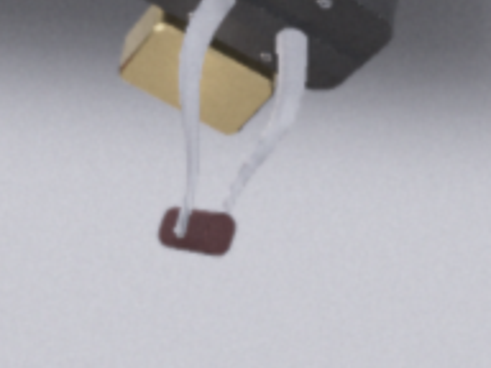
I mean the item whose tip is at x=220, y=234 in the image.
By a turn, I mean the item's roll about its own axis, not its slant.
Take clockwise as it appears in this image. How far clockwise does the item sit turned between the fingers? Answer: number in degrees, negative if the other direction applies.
-7

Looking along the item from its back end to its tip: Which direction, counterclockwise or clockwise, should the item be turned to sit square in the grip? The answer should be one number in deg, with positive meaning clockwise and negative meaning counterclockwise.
-7

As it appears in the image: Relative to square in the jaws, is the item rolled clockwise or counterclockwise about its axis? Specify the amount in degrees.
7° counterclockwise

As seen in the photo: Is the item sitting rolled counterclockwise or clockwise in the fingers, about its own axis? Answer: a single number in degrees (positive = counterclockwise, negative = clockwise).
7
